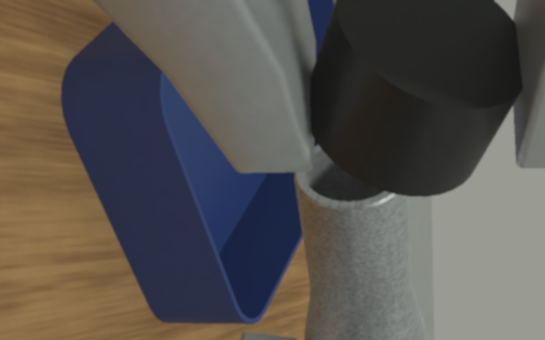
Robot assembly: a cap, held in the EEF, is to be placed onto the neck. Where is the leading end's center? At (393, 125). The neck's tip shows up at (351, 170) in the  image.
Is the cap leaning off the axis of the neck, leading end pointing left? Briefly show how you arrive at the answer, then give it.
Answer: Leading end at (393, 125)
10 mm back along its center line: (427, 52)
If it were straight, that would be at (390, 38)
The difference has a component of 35.8 px right
At about 10.69 px/mm, that's 35.8 / 10.69 = 3.3 mm
Its rear end leans asin(3.3 / 10) = 19° that way, so its leading end points left
Final answer: Yes
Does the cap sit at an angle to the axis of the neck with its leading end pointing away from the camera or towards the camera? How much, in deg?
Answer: Away, 9 degrees
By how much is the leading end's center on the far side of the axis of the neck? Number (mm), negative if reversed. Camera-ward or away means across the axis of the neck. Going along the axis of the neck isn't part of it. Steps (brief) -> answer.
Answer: Leading end at (393, 125), neck at (351, 170)
Gap along the axis ≈ 12.6 mm
Pushed straight on, it lands at (397, 217)
Its miss has a component of 49.6 px towards the camera
Scale that way ≈ 5.71 px/mm
Offset = 49.6 / 5.71 = 8.7 mm
Final answer: -8.7
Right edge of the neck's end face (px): (407, 167)
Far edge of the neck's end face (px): (349, 135)
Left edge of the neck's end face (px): (294, 173)
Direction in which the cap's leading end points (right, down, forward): [-0.34, 0.52, 0.78]
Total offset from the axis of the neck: 10.0 mm
